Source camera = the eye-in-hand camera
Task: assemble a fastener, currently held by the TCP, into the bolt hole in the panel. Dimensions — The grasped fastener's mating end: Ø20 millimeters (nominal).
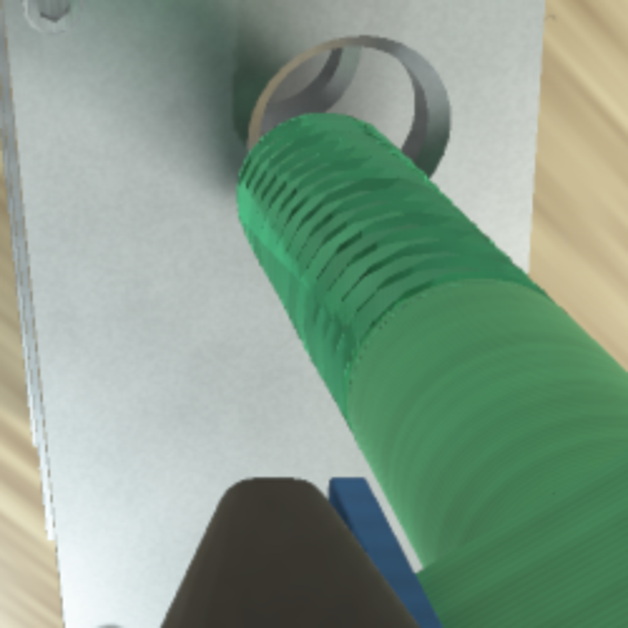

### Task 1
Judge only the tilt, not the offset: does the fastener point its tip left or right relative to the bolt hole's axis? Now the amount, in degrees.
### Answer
Right, 3.9°
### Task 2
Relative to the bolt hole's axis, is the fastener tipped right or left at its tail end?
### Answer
Left
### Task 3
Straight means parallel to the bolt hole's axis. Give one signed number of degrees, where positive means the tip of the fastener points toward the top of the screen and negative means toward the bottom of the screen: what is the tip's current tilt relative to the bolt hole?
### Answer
-5.3
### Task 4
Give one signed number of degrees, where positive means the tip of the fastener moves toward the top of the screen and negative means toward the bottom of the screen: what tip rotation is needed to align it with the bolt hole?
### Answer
5.3
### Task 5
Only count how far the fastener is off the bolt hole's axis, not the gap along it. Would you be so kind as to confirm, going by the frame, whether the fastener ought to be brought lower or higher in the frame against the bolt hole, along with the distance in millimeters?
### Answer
Higher, 4.5 mm
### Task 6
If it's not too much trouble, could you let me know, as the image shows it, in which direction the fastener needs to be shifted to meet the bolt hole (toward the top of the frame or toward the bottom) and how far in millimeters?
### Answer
Toward the top of the frame, 4.5 mm
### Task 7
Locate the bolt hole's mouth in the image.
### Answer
[349, 133]
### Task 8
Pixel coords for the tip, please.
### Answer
[317, 189]
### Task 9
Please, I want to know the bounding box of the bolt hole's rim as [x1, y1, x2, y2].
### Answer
[264, 51, 434, 211]
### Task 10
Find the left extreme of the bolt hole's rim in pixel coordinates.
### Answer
[264, 135]
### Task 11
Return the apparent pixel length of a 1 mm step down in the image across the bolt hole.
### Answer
7.7
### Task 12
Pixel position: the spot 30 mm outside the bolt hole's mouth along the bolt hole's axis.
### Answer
[454, 251]
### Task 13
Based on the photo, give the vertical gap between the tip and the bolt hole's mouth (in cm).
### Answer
0.58 cm
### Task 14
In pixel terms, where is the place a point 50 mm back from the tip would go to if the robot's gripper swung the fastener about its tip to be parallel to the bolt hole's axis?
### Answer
[518, 459]
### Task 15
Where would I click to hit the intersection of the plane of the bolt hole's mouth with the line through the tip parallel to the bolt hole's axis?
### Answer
[302, 169]
